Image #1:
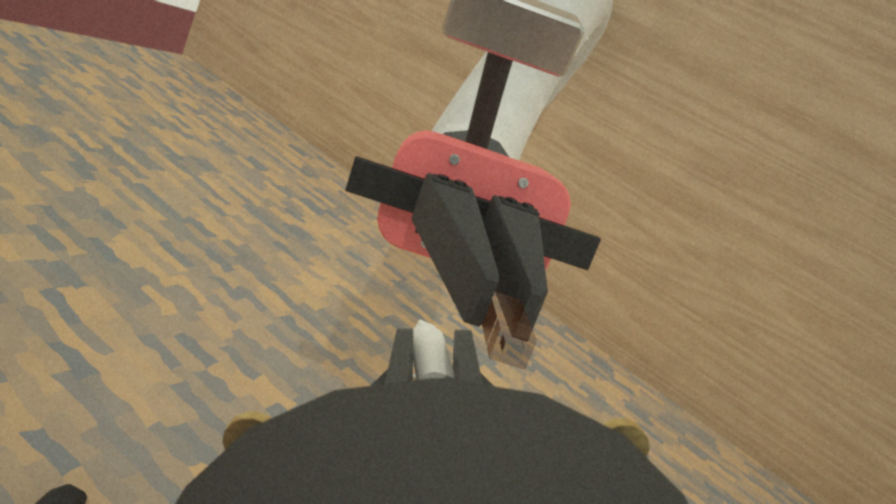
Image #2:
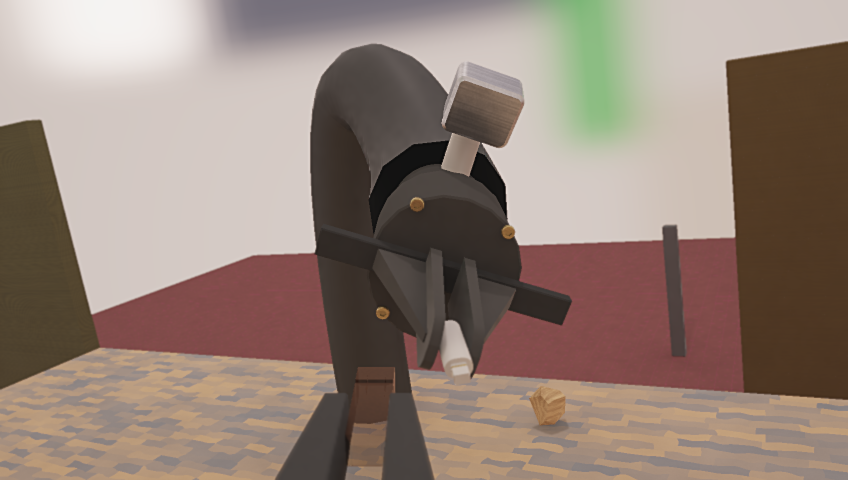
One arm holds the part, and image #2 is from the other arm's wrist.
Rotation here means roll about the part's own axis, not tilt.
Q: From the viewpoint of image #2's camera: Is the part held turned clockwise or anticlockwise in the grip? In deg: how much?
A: Anticlockwise, 25 degrees
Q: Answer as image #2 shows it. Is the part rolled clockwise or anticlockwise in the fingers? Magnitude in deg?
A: Anticlockwise, 25 degrees
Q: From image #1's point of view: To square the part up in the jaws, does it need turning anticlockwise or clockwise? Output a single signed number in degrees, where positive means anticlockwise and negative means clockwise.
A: 25
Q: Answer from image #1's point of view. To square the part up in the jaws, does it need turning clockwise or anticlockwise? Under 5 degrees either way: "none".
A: Anticlockwise
